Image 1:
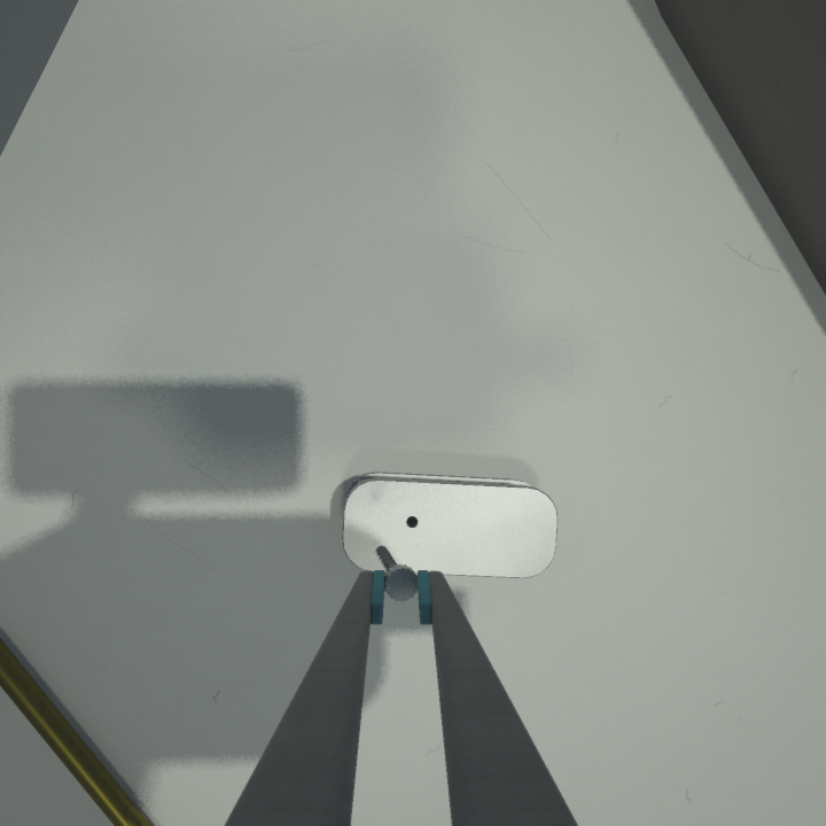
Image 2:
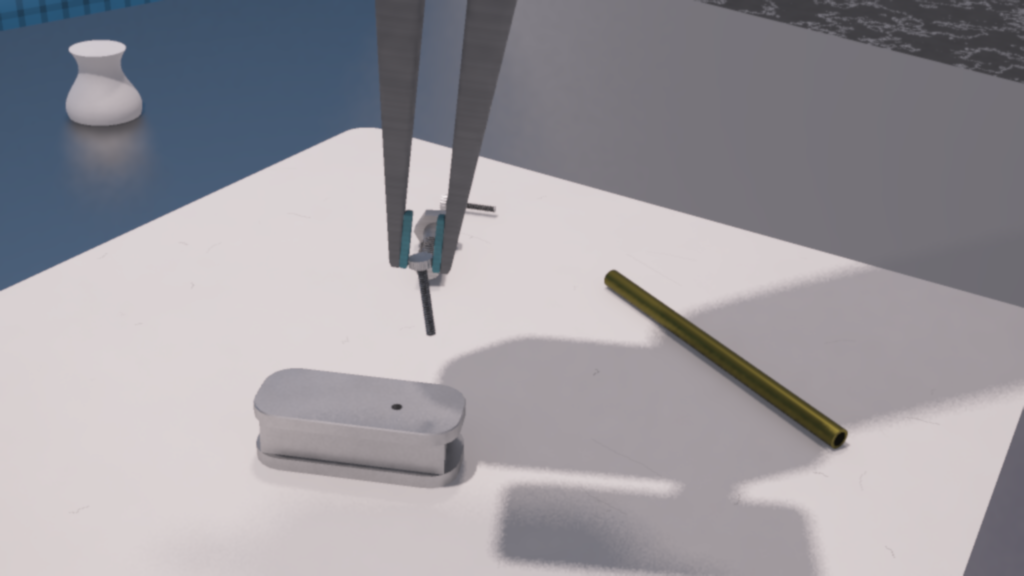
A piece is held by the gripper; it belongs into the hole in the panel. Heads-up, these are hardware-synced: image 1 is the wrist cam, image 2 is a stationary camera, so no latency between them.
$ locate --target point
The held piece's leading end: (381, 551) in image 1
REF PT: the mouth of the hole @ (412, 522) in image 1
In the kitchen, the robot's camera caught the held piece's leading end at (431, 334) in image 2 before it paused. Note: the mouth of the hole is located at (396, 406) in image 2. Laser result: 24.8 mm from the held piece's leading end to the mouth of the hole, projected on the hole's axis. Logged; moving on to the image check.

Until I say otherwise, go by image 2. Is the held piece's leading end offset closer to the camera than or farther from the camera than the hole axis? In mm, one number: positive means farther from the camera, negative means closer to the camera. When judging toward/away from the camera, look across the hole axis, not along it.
1
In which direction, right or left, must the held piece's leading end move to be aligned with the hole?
Left
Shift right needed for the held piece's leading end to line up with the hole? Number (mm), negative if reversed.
-10
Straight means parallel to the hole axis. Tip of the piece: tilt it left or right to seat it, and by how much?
Left by 8°
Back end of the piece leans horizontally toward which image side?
Left
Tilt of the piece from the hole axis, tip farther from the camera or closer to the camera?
Closer
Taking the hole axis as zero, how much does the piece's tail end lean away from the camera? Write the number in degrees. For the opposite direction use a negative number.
4
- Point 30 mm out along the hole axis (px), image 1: (421, 546)
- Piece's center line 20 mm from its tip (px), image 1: (398, 578)
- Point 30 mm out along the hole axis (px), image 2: (397, 319)
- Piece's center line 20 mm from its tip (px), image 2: (422, 271)
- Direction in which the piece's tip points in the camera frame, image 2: [0.10, 0.90, 0.42]
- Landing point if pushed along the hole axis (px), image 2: (429, 405)
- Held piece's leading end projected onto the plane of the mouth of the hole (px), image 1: (379, 530)
